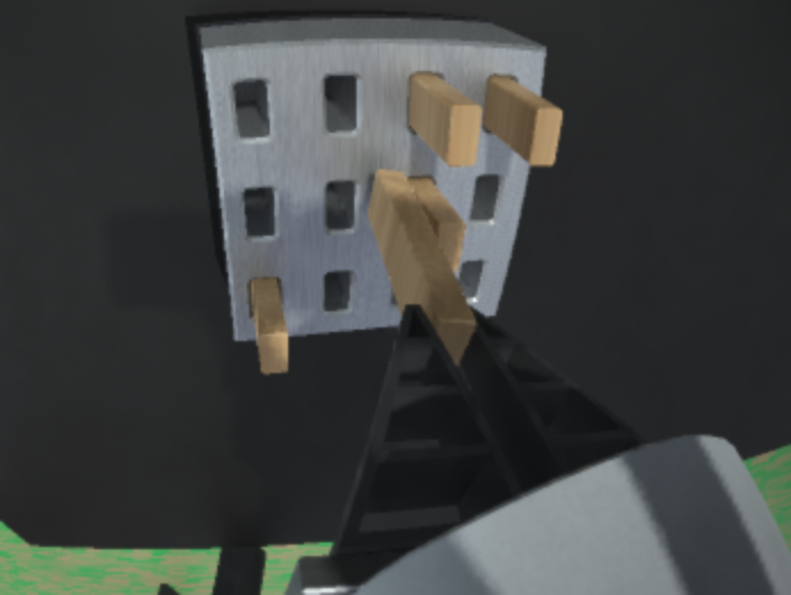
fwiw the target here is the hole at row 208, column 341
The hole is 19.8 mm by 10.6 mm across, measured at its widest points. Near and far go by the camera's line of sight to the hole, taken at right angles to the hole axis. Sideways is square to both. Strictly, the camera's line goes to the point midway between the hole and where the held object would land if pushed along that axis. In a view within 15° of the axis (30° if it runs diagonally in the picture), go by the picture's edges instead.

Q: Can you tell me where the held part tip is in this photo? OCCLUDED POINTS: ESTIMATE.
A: [385, 194]
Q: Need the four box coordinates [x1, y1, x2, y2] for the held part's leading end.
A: [368, 169, 402, 218]
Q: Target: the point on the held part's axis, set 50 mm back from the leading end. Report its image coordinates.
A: [423, 285]
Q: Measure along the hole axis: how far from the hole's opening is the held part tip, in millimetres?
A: 8.2 mm
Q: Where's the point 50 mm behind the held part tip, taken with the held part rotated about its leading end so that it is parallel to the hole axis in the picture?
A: [437, 280]
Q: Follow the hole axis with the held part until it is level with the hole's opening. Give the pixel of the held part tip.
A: [378, 184]
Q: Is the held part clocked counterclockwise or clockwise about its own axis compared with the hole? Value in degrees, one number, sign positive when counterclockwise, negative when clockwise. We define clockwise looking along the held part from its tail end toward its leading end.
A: -7
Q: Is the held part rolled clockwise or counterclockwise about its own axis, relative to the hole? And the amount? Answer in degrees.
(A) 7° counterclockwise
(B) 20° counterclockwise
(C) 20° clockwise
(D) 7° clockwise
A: D
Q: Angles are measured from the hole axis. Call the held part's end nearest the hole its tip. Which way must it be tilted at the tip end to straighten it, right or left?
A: left
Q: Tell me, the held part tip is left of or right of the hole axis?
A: right
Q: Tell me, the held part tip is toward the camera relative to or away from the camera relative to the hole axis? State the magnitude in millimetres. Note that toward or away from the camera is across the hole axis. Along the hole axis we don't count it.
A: toward, 1.1 mm
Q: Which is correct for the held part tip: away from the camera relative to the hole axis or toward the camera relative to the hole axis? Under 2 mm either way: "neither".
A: neither
